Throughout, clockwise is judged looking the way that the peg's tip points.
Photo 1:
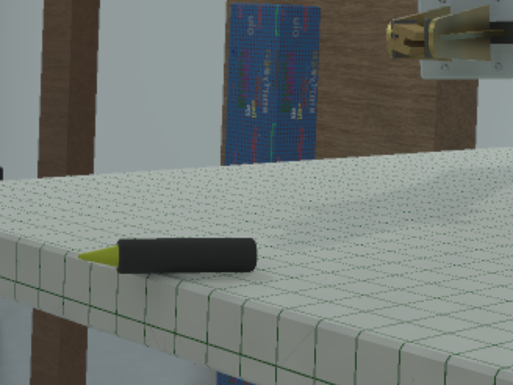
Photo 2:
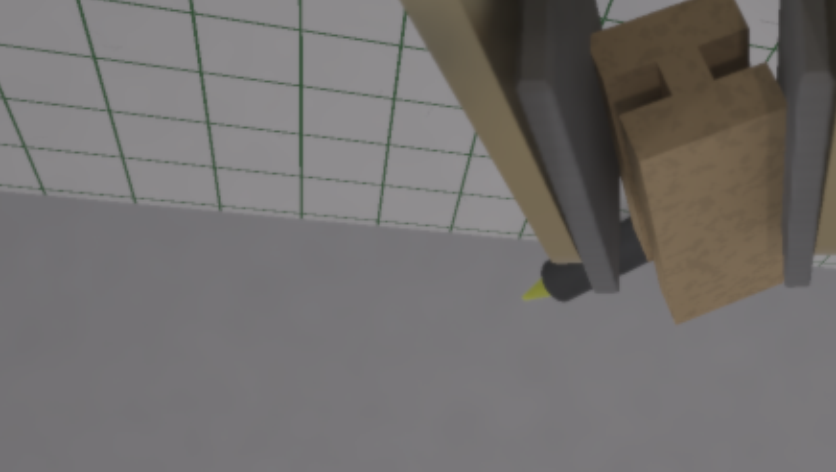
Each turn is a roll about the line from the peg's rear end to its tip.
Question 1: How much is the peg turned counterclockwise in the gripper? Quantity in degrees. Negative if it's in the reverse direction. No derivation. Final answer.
21
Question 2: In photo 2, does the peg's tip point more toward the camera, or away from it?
Away
